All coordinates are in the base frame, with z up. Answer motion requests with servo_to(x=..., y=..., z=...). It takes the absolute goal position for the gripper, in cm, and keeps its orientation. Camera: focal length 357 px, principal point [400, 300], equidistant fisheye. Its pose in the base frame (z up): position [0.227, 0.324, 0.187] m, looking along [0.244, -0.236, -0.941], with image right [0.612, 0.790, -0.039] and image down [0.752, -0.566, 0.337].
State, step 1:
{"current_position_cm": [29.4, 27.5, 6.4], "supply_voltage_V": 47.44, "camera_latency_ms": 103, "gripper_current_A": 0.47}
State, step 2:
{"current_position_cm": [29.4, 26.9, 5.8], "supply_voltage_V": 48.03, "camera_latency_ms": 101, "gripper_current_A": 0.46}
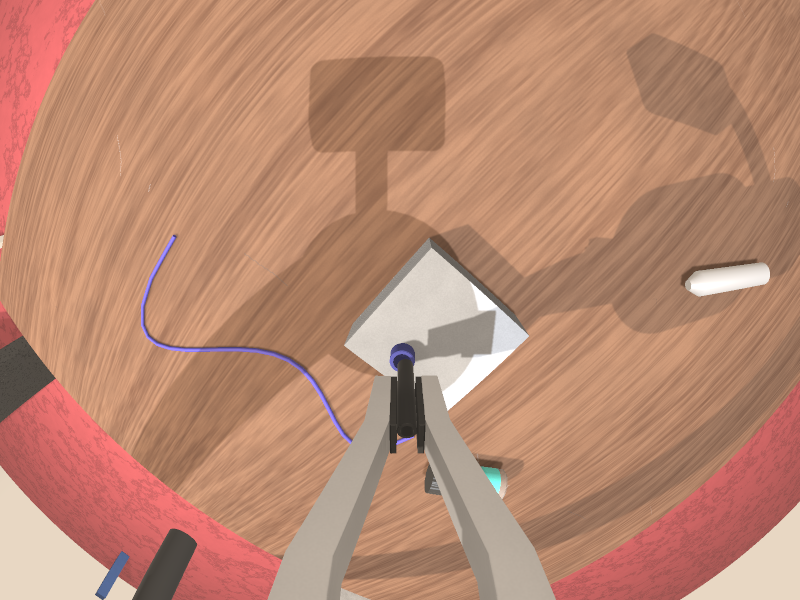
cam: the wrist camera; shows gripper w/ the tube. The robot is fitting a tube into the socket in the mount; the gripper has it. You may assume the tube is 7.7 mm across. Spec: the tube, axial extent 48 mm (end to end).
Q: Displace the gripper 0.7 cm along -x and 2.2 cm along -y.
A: servo_to(x=28.7, y=24.7, z=5.8)
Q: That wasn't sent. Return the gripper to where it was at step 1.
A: servo_to(x=29.4, y=27.5, z=6.4)
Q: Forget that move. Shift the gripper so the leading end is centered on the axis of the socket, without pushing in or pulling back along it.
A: servo_to(x=29.2, y=26.9, z=5.8)
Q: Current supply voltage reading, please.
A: 48.03 V
